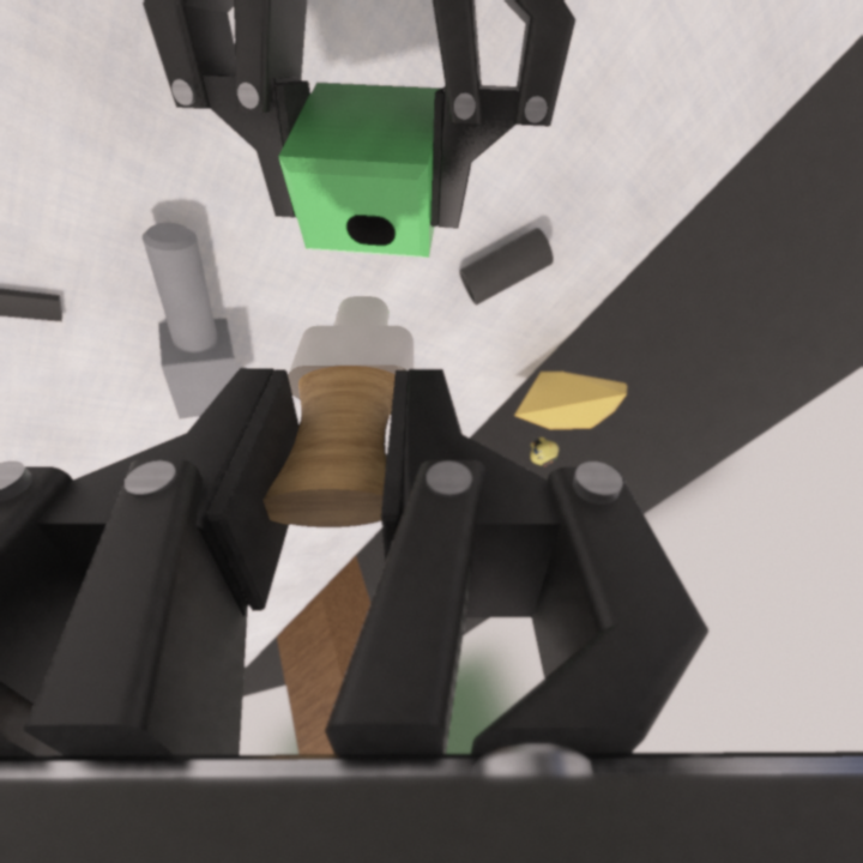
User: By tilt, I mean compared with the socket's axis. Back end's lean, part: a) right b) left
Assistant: a

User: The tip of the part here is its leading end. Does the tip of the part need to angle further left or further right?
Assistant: Further right

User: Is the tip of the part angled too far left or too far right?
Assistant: Too far left

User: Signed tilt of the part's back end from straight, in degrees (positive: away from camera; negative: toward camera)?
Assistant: -20°

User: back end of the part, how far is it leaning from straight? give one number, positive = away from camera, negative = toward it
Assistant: -20°

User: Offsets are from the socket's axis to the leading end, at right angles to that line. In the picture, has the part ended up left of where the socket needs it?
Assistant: No

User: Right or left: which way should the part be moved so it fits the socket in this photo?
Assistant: left

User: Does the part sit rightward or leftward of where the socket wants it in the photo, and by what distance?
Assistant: Rightward, 3.2 mm
